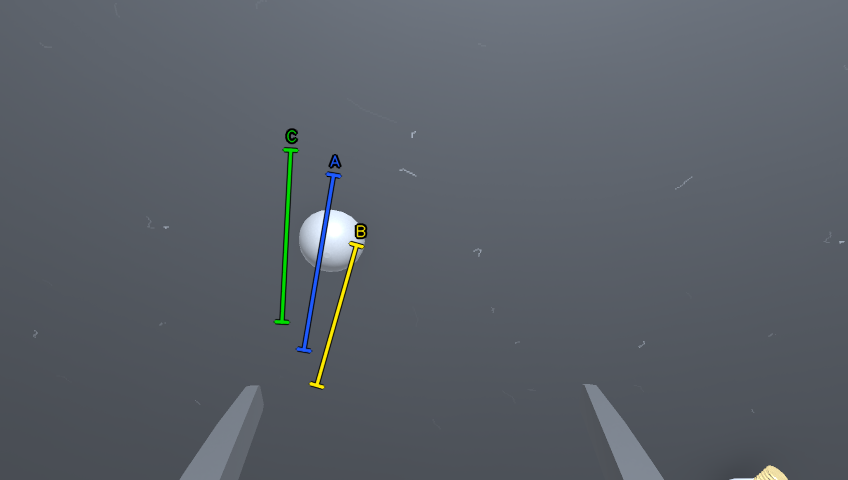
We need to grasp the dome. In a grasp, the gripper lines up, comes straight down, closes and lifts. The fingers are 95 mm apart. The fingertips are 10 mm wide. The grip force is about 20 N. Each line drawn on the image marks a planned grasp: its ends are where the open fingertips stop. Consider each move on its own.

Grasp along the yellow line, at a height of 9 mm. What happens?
A finger hits the dome on the way in.

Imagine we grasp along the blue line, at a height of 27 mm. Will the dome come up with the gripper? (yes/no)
no
